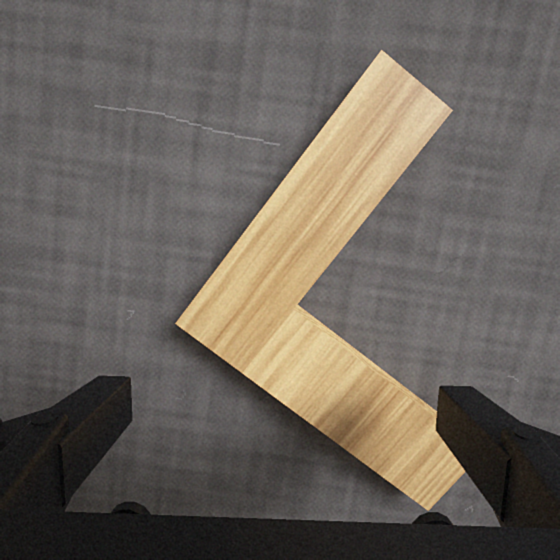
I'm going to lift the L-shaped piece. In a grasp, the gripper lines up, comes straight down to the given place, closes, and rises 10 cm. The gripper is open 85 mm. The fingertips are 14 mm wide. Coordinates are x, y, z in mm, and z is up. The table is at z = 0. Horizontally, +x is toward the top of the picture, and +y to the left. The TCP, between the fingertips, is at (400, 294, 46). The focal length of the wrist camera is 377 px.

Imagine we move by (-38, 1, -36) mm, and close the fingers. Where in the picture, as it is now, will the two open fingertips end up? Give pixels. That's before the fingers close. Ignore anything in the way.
(172, 449) and (392, 456)

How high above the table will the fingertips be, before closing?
11 mm

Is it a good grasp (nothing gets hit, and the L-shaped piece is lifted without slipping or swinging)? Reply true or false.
false

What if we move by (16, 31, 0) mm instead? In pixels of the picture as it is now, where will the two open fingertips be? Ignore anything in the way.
(16, 345) and (324, 353)

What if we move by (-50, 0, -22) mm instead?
(165, 502) and (404, 510)
